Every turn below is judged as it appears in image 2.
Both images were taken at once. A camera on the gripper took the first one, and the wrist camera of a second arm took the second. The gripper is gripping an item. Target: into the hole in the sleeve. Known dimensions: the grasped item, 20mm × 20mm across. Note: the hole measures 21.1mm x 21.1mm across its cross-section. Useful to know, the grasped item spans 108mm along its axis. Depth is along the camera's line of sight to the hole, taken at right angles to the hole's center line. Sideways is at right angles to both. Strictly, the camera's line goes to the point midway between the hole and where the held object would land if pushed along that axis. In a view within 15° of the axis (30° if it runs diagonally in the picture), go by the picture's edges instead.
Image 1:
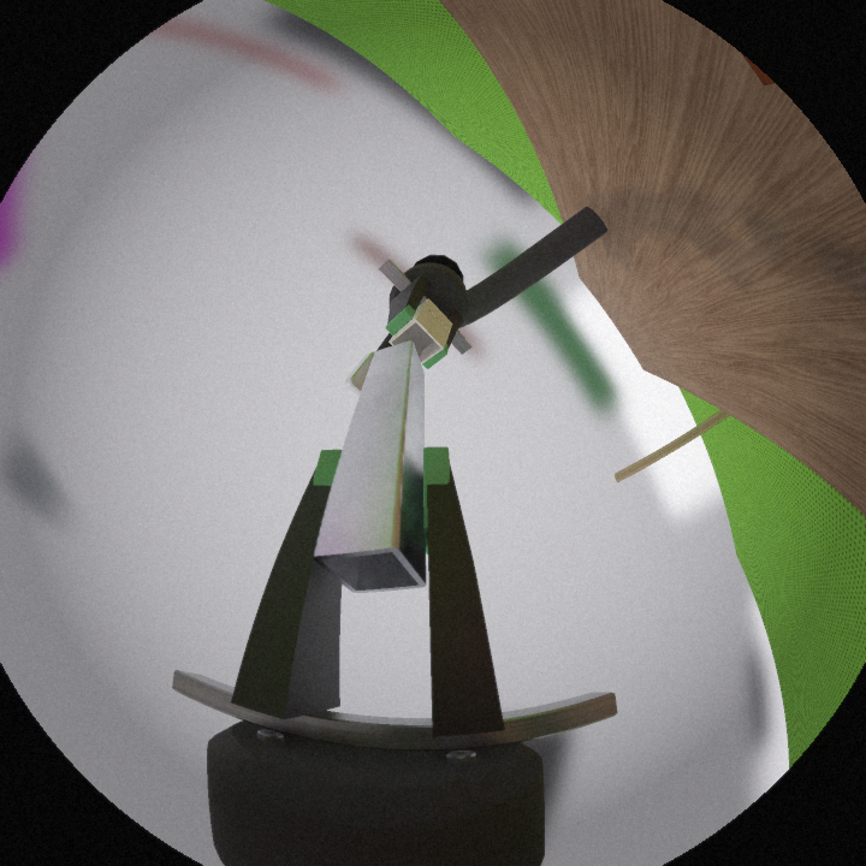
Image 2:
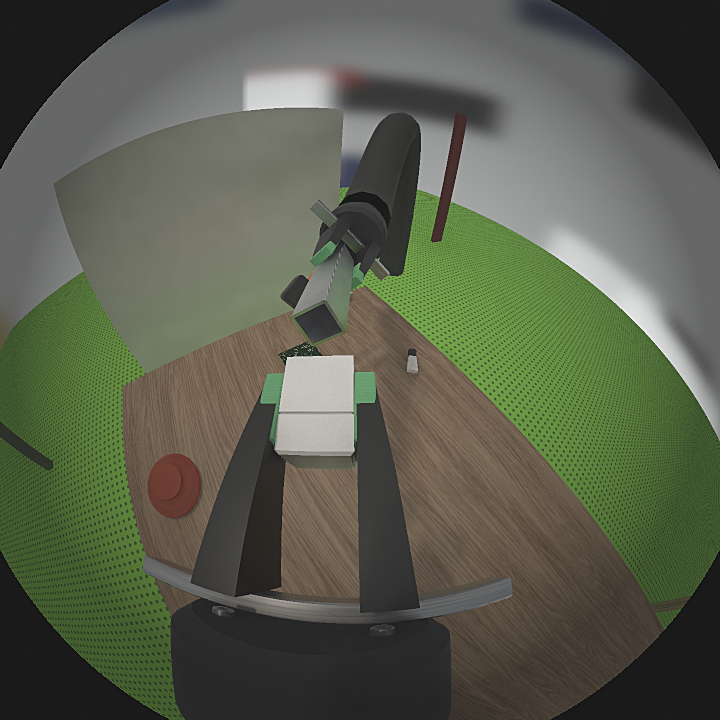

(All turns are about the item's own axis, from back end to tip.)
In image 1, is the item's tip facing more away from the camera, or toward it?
away
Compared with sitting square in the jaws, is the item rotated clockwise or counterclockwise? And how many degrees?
15° clockwise
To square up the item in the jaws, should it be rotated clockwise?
no
